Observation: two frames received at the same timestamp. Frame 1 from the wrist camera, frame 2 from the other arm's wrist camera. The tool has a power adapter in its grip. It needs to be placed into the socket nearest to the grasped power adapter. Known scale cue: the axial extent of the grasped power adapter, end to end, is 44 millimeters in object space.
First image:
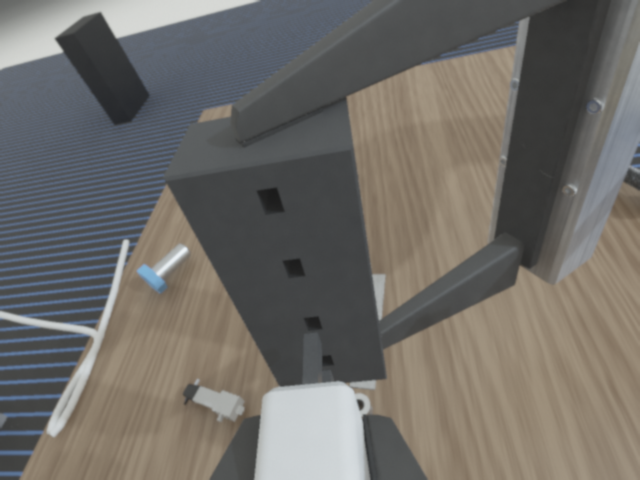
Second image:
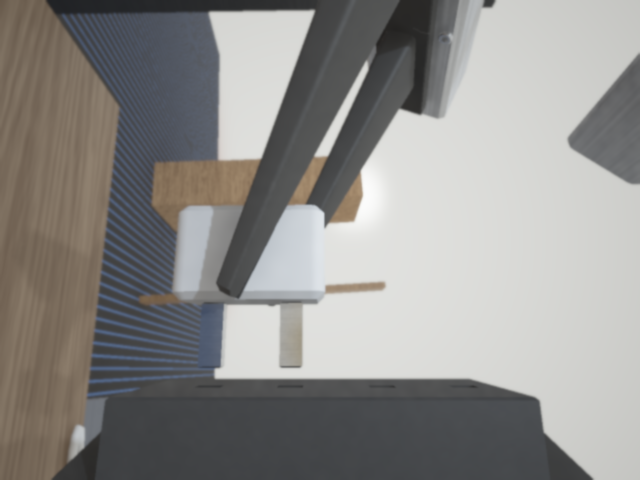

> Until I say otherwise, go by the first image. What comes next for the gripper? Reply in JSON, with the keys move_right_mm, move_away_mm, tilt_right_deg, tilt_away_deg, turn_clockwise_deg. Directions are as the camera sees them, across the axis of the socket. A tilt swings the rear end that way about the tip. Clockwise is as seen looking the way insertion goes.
{"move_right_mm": 0.1, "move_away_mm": 0.1, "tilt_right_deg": 0, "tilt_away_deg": 0, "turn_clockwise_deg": 0}
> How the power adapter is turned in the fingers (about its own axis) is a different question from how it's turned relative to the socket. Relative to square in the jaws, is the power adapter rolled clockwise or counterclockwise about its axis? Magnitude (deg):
Counterclockwise, 11°
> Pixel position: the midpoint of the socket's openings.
(320, 343)
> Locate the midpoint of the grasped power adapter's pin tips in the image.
(319, 356)
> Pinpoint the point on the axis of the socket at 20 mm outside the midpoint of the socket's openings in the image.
(320, 405)
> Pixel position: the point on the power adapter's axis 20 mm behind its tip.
(320, 423)
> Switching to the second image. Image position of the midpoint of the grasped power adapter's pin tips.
(251, 367)
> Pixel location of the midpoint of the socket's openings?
(249, 386)
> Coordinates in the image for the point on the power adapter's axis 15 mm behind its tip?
(253, 312)
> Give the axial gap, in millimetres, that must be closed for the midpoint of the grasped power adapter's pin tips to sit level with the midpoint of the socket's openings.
5 mm
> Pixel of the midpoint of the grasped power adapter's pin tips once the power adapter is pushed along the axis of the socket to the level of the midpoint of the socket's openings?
(250, 386)
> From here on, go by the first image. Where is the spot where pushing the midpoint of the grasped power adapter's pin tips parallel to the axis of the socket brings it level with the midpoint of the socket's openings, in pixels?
(319, 343)
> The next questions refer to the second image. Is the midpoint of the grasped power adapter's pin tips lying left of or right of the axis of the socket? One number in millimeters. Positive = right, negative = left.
0
